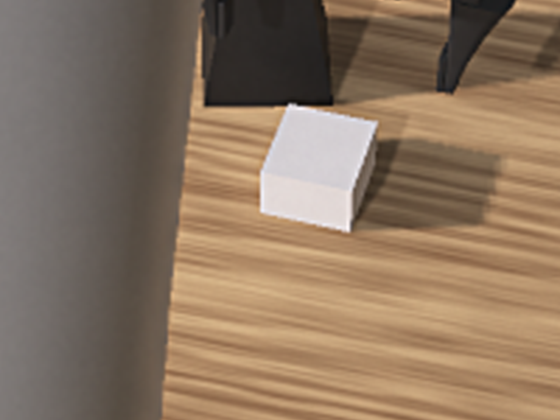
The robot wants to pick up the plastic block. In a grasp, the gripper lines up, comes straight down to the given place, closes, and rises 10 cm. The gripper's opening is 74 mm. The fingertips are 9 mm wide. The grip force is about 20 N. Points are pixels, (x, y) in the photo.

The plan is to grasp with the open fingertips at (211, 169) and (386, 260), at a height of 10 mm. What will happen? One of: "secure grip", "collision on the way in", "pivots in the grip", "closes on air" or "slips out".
slips out
